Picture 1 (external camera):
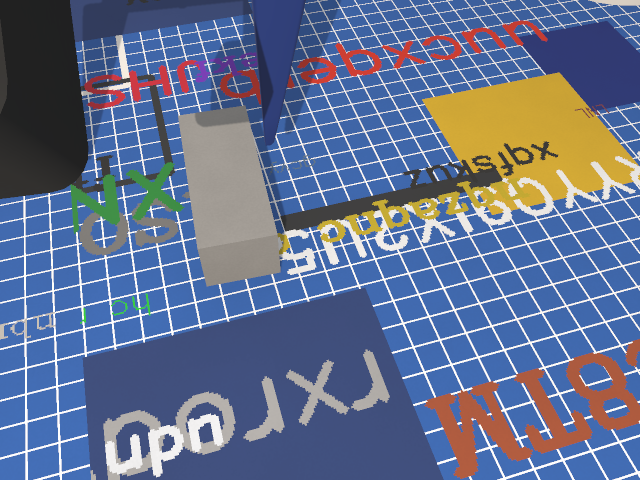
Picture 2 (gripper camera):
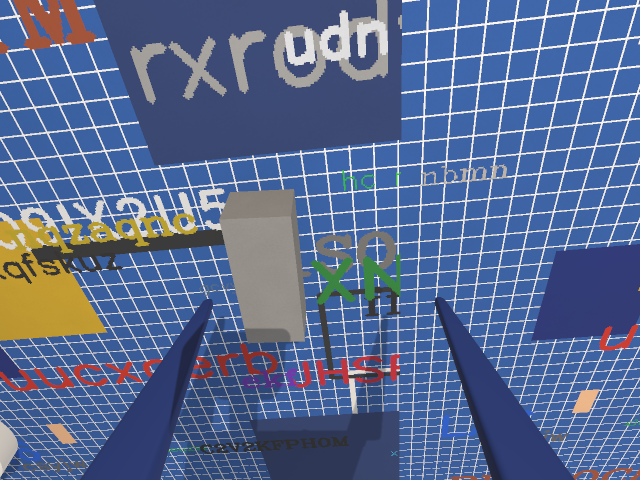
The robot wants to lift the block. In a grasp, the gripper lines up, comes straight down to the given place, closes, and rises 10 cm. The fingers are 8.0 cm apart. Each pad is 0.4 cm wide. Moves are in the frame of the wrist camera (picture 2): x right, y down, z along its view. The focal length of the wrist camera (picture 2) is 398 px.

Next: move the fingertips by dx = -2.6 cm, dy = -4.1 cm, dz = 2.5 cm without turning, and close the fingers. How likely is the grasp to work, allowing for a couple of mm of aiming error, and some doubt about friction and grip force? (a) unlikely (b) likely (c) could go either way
c

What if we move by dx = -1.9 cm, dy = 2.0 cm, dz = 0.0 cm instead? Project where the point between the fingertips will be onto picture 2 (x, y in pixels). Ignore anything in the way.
(271, 357)

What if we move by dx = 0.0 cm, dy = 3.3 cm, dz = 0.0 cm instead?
(323, 393)

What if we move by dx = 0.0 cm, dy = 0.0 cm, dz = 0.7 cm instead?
(323, 298)
